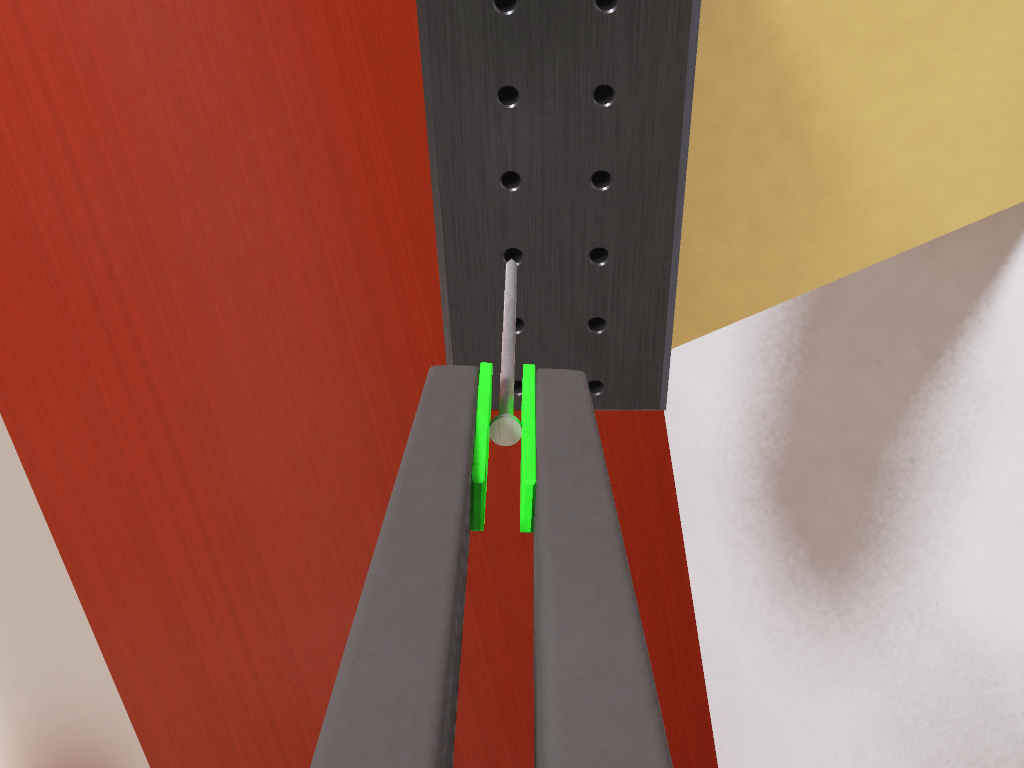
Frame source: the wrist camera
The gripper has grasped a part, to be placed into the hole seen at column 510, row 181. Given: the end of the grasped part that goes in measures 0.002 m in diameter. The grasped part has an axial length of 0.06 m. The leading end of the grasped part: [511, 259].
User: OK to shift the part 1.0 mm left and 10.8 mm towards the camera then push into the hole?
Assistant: No. Swing the part's back end 12° away from the camera, pivoting on its tip. Then make that move, and slide it straight in.
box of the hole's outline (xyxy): [501, 172, 520, 189]
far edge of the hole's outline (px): [510, 189]
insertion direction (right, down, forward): [0.03, -0.64, 0.77]
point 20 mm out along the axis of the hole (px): [506, 242]
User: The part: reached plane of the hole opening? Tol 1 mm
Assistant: no
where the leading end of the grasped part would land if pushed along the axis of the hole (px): [513, 233]
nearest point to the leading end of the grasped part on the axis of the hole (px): [509, 206]
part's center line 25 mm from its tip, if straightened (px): [506, 346]
